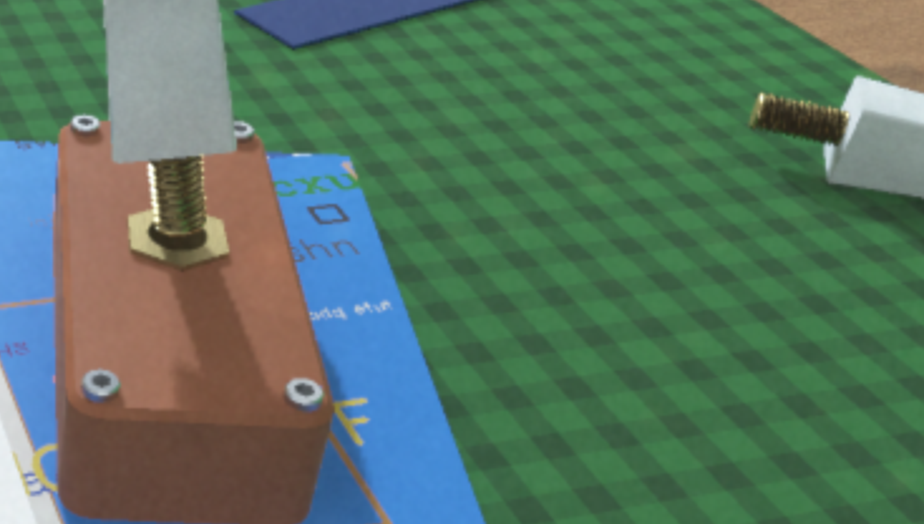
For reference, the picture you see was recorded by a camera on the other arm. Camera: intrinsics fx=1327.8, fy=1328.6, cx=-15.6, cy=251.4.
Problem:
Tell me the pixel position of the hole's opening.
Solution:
[177, 233]
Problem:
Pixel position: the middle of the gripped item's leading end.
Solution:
[180, 222]
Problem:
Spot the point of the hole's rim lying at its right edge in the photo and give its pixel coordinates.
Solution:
[207, 237]
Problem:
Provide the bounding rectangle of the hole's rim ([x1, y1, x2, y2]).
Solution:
[147, 217, 207, 251]
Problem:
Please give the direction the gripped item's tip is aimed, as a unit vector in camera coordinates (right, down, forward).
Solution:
[0.16, 0.82, 0.55]
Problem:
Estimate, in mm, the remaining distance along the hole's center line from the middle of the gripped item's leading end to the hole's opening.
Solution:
2.7 mm
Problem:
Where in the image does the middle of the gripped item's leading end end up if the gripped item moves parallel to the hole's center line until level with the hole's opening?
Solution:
[179, 234]
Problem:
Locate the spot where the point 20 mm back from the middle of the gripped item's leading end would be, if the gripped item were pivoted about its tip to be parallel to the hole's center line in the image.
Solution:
[193, 130]
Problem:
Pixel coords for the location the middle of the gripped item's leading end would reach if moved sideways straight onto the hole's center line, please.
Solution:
[179, 222]
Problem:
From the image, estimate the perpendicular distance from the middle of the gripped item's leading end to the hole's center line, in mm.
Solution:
0.3
